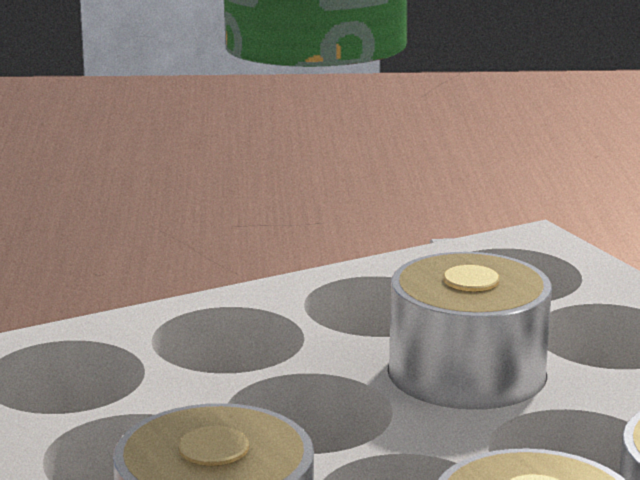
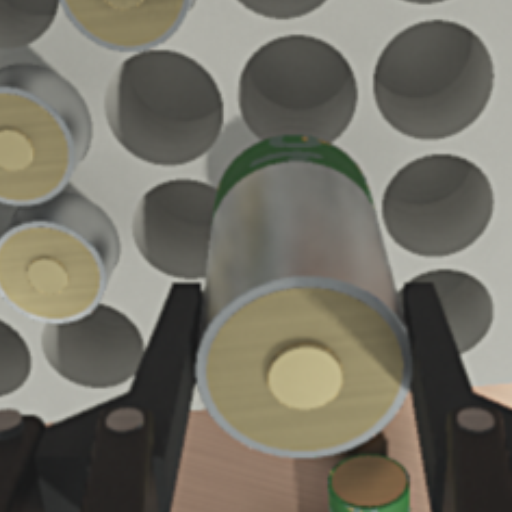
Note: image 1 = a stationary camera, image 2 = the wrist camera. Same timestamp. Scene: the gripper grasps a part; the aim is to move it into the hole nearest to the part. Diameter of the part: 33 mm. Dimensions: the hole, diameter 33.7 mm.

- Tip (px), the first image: [315, 46]
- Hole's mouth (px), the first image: [308, 411]
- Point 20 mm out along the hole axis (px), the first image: [309, 321]
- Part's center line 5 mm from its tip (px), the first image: [315, 19]
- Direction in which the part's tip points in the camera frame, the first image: [0.02, 0.94, 0.34]
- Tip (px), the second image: [293, 209]
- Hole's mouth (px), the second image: [297, 96]
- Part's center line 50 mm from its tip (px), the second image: [302, 335]
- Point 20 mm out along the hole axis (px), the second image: [296, 119]
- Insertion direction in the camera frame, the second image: [0.00, -0.51, 0.86]
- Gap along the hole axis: 75.0 mm
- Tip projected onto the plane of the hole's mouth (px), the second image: [297, 100]
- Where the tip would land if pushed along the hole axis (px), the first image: [314, 410]
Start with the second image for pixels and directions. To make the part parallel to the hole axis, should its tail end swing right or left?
Left
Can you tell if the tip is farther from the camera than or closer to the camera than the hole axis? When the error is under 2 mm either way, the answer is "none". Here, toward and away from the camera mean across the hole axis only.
none
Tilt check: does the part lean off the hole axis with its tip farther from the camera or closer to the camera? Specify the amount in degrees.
0°
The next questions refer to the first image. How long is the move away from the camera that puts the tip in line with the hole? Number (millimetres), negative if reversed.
-0.5
